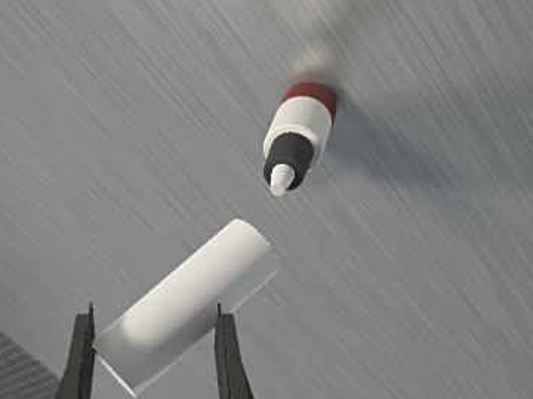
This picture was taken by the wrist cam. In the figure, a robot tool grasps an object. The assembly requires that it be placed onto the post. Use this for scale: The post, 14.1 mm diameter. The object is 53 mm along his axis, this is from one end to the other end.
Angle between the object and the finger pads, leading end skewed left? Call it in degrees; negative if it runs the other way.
-48.1

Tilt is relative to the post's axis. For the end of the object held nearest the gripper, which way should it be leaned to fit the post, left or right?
right

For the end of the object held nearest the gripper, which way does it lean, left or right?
left

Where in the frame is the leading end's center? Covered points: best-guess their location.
(255, 246)

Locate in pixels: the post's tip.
(277, 189)

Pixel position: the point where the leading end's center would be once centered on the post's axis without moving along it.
(257, 242)

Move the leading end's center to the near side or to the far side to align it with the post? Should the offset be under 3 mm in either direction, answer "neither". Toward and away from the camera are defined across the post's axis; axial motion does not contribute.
neither

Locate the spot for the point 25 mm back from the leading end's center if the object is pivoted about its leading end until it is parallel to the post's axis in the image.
(230, 310)

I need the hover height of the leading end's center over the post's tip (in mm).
24.2 mm

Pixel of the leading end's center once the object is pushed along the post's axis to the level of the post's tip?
(275, 193)

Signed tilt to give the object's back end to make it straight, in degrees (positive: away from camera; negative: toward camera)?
-23.0°

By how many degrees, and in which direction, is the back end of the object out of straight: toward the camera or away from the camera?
23.0°, away from the camera

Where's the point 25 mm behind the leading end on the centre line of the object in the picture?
(189, 303)
